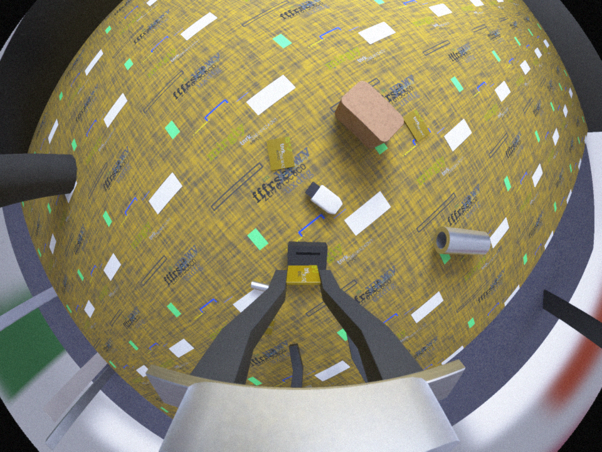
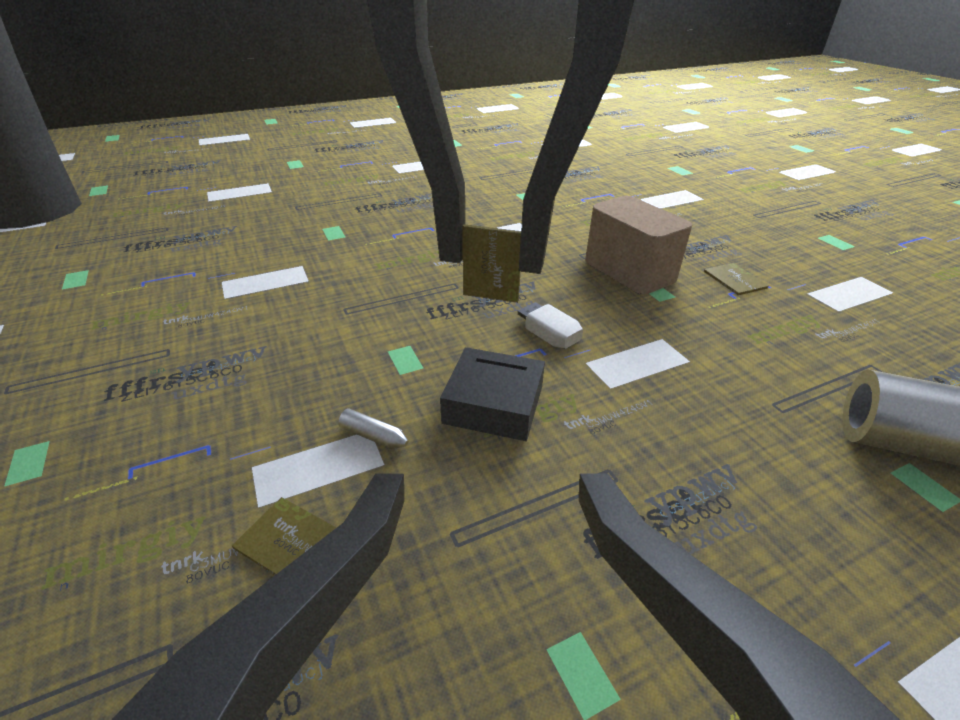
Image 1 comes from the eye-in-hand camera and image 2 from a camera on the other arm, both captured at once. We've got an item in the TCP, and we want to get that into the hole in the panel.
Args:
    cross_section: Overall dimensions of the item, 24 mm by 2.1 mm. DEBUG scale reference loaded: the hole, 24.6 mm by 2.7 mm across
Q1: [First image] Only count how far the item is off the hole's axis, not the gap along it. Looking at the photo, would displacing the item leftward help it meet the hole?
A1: No
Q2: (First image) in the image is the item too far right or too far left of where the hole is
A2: too far left
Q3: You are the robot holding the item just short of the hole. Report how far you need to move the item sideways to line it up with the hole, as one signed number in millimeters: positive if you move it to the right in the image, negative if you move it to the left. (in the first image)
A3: +5.7 mm
